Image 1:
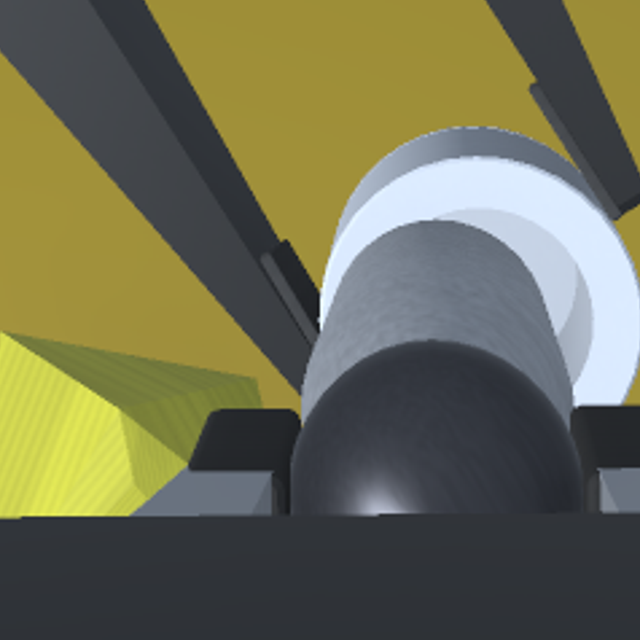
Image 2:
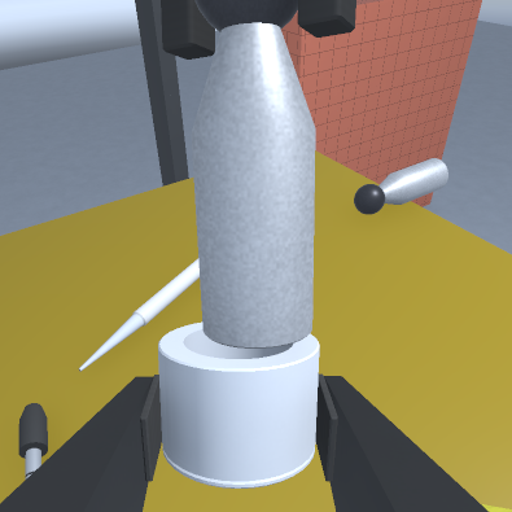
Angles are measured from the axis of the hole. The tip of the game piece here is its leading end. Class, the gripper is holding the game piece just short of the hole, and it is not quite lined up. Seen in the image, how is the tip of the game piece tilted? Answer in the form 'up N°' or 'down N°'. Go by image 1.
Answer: down 4°
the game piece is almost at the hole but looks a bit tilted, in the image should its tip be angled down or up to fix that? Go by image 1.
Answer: its tip should be angled up.
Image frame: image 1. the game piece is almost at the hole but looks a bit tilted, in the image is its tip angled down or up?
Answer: its tip is angled down.
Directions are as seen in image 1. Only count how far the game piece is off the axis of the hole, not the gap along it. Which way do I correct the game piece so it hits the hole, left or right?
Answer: right
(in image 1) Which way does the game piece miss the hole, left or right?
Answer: left
